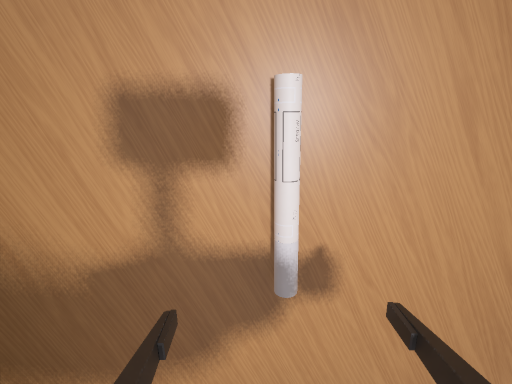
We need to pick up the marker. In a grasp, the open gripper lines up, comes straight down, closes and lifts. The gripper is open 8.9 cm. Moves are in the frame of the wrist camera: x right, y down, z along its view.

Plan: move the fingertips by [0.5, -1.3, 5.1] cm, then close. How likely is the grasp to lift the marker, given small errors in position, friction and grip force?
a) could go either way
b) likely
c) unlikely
c

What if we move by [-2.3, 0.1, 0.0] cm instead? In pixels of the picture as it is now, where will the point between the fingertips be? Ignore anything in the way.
[228, 315]

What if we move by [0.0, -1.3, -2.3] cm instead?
[289, 305]

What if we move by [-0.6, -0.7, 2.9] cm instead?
[265, 274]

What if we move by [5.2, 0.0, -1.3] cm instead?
[423, 328]
